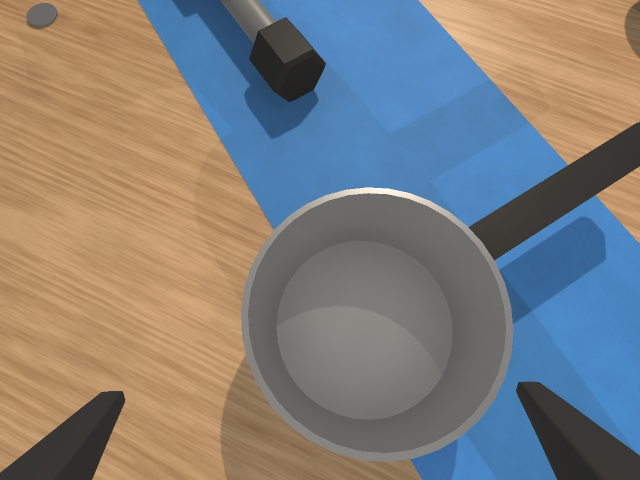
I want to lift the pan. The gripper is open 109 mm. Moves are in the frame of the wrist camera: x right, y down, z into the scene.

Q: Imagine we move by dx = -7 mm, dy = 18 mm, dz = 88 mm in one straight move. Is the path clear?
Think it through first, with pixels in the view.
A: Path of the gripper's tip: (321, 391) to (307, 359)
Height above the table: 140 mm to 50 mm
Nothing is in the way.
Answer: Yes

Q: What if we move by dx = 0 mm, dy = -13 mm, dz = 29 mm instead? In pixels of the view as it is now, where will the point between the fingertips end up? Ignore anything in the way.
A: (320, 322)

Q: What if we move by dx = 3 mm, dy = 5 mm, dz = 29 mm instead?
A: (329, 373)
